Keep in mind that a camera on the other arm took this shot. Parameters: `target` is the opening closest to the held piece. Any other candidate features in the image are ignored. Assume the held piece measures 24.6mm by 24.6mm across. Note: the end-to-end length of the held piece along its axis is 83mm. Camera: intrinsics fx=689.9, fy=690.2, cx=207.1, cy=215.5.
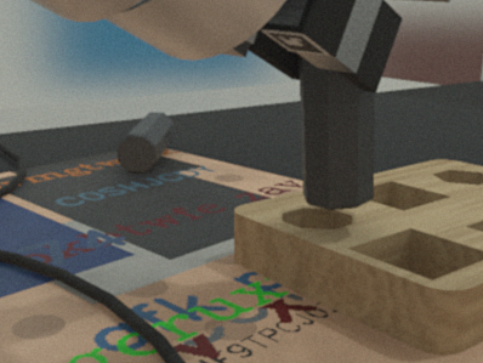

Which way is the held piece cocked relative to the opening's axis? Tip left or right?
right
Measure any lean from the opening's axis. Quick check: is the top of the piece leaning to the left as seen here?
Yes.
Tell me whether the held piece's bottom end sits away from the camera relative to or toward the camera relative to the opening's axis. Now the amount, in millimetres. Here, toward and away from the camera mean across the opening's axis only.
14.4 mm toward
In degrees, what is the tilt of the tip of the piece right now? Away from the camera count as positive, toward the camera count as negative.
+4°
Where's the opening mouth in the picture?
[317, 216]
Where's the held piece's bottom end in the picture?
[337, 198]
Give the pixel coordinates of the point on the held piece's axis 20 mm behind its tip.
[337, 147]
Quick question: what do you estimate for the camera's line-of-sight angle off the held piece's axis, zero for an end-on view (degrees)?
70
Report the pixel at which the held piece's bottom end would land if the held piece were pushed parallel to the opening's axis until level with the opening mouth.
[336, 229]
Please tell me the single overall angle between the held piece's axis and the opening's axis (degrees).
5
